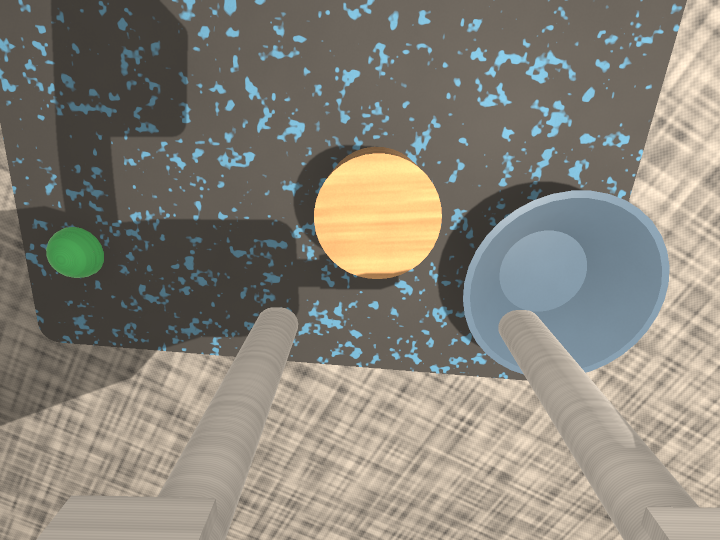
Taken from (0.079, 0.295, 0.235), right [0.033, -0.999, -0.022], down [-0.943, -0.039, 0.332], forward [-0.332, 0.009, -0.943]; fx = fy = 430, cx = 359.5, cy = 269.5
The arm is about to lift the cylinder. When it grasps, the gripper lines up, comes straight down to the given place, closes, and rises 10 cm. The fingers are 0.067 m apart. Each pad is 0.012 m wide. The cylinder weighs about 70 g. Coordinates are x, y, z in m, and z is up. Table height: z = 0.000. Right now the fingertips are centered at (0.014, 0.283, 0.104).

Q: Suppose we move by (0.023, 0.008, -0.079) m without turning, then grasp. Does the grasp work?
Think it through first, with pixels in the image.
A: Open fingertips: (306, 209) and (442, 210)
Their height above the table: 0.026 m
Way in: clear.
The fingers overlap it by 0.020 m from their tips.
Width at the pads: 0.056 m
Once gripped, the pads press on it head-on.
Weight: about 70 g
Center of mass: (376, 209), 0.000 m horizontally from the middle of where it's gripped
The pads can hold that.
Answer: Yes

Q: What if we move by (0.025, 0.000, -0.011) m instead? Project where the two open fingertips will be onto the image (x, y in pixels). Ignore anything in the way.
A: (302, 243) and (499, 245)

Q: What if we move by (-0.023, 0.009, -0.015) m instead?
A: (283, 358) and (456, 360)

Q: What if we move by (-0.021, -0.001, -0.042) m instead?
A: (316, 323) and (467, 324)

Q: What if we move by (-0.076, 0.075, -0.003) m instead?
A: (116, 484) and (282, 487)

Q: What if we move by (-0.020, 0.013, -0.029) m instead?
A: (278, 333) and (439, 335)

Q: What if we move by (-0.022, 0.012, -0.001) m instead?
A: (266, 377) and (454, 379)

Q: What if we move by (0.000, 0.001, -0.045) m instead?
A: (313, 277) and (468, 279)

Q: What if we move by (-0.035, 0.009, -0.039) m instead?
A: (291, 355) and (441, 357)
